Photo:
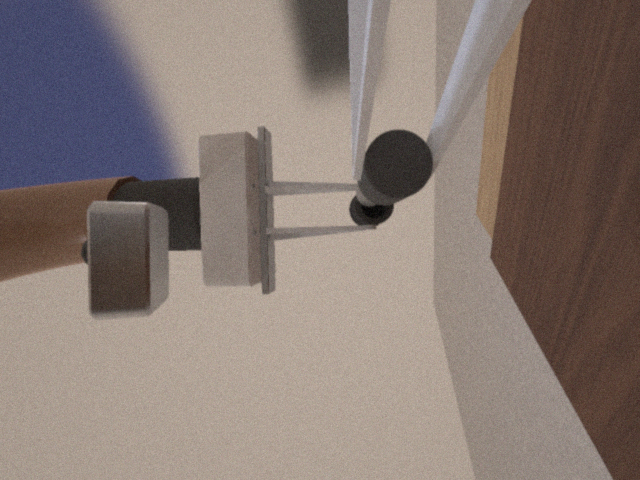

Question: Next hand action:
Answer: Shift the held rod 4.3 mm right and 7.6 mm down in the image. Then slide it straight in.

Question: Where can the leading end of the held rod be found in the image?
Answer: (369, 193)

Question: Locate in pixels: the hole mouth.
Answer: (374, 205)

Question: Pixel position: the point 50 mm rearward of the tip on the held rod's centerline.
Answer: (383, 178)

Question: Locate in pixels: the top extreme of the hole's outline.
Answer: (374, 191)

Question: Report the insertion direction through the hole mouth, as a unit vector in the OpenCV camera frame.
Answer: [0.02, -0.01, 1.00]

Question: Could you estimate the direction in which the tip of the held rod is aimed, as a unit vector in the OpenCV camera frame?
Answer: [0.02, -0.01, 1.00]

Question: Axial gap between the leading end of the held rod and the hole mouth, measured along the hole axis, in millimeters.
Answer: Can't tell exactly from nearly end-on: roughly 0 to 20 mm. A look from the side would help.

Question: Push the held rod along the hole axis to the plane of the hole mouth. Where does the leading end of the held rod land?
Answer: (368, 194)

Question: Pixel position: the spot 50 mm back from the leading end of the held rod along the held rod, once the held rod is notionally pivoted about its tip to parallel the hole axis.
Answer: (383, 178)

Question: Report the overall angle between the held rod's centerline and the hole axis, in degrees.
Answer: 0°
